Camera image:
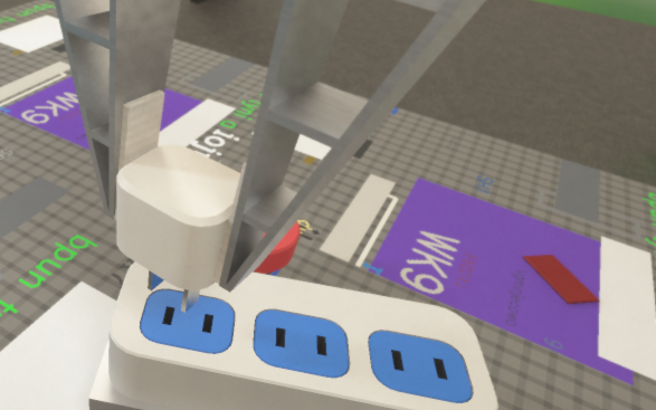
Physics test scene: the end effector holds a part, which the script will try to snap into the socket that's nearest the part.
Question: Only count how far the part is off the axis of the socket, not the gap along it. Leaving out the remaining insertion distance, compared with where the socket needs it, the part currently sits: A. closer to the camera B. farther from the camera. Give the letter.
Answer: A
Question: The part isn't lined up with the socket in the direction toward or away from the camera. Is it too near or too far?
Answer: Too near
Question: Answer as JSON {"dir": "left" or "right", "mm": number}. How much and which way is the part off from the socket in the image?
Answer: {"dir": "left", "mm": 6}
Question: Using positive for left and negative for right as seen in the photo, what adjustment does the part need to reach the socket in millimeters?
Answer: -6 mm
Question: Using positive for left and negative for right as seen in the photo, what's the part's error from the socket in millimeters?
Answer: +6 mm
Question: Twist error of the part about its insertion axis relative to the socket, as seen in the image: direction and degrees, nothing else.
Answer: clockwise 28°
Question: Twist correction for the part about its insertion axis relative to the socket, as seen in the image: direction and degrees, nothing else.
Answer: counterclockwise 28°
